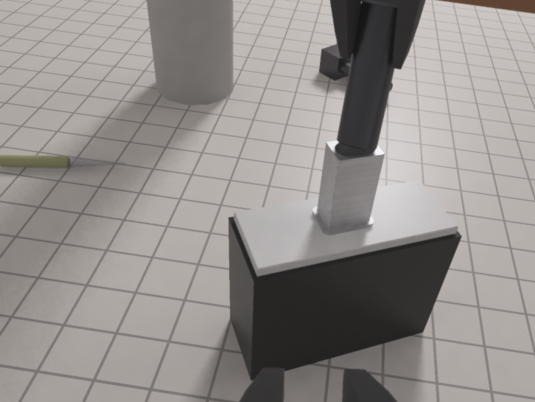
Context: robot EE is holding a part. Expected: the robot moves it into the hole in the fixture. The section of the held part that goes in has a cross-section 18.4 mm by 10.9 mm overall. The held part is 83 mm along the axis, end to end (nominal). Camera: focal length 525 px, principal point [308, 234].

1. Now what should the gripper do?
Swing the part's top 16° toward the viewer, pivoting on its bottom. Twist it 43° anticlockwise, as seen from its top. Then push it straight in.
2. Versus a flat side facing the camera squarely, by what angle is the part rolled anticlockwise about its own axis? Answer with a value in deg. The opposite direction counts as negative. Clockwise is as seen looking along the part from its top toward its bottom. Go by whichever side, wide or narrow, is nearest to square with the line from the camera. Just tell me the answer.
-12
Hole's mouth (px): [355, 148]
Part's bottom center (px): [356, 144]
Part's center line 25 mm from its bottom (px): [368, 87]
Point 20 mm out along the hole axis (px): [362, 107]
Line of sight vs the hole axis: 57°
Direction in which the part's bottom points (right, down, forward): [-0.15, 0.88, 0.46]
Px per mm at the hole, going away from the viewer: 1.3
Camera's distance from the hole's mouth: 23.6 cm
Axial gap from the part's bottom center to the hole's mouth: 1.6 mm
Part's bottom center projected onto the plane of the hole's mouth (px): [356, 147]
